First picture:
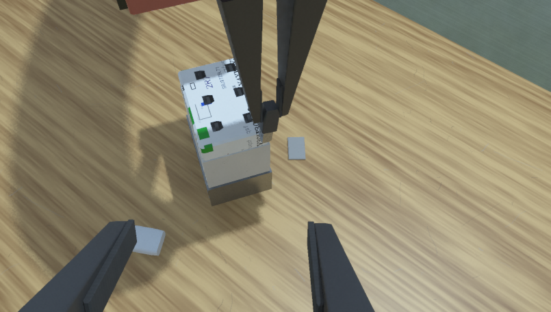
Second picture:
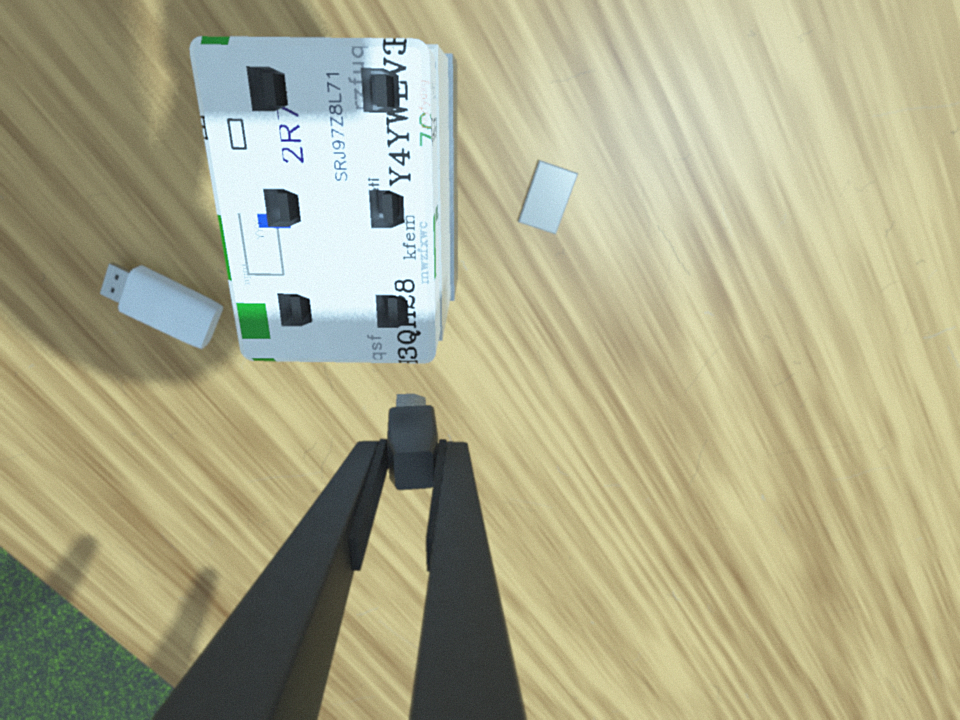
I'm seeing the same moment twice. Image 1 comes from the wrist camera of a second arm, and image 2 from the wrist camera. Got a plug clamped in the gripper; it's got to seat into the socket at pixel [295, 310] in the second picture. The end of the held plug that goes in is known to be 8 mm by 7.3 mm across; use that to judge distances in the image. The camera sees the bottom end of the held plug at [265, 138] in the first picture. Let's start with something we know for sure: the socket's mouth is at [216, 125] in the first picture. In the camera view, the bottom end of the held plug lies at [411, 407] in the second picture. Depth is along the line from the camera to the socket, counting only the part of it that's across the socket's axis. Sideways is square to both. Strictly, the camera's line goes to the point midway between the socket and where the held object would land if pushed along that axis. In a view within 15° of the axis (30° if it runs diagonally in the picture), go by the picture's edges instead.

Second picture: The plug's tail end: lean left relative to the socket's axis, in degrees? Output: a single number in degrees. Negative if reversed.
-4

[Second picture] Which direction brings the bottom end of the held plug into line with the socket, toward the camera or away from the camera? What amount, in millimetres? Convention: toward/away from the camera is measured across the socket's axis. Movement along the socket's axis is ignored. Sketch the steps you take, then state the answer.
The second picture: tip at [411, 407], socket at [295, 310]
The first picture: tip at [265, 138], socket at [216, 125]
Let g be the gap along the axis, d the offset away from the second picture's camera, and s the offset to the right in the second picture
s ≈ 36.6 mm
In the second picture it looks -0.6 mm out along the axis: 0.44 g + 0.86 d - 0.25 s = -0.6
In the first picture it looks -13.6 mm out along the axis: 0.57 g - 0.76 d - 0.31 s = -13.6
Solving: g = 5.5 mm, d = 7.1 mm
Answer: Toward, 7.1 mm

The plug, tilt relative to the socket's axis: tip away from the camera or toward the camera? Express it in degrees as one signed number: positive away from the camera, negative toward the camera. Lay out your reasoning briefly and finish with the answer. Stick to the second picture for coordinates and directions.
Tip at [411, 407]
30 mm back along its center line: [413, 465]
If it were straight, that would be at [394, 476]
The difference has a component of 17.7 px toward the camera
At about 4.11 px/mm, that's 17.7 / 4.11 = 4.3 mm
Its tail end leans asin(4.3 / 30) = 8° that way, so its tip points away from the camera
Answer: 8
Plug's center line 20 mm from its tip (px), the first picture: [268, 118]
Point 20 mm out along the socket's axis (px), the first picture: [214, 109]
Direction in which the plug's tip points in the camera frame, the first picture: [-0.11, 0.61, 0.78]
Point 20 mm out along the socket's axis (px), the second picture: [267, 340]
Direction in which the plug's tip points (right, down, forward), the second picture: [-0.13, -0.32, 0.94]
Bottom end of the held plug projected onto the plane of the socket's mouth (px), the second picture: [413, 397]
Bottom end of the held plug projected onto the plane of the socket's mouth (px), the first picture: [265, 142]

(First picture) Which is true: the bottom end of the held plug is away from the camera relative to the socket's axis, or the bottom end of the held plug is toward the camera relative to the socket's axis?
Toward
